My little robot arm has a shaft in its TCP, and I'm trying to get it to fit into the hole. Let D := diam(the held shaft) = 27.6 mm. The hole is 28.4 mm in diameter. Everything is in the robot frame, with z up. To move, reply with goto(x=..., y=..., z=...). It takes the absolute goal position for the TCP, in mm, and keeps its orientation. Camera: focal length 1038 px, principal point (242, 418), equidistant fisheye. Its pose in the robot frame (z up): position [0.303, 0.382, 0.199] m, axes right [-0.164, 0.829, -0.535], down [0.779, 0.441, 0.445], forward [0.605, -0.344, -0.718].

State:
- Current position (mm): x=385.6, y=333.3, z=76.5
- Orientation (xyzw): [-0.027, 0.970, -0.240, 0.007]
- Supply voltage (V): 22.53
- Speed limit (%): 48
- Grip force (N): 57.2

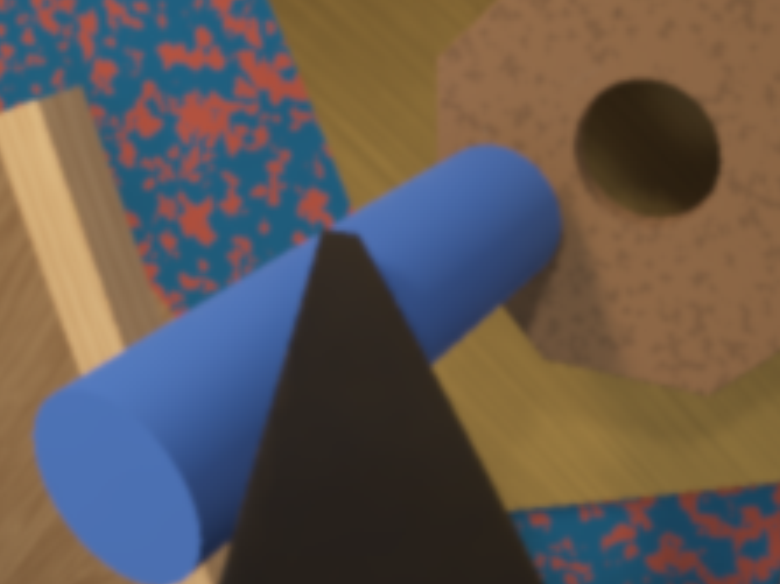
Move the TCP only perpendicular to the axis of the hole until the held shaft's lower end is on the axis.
goto(x=363.9, y=356.3, z=76.5)
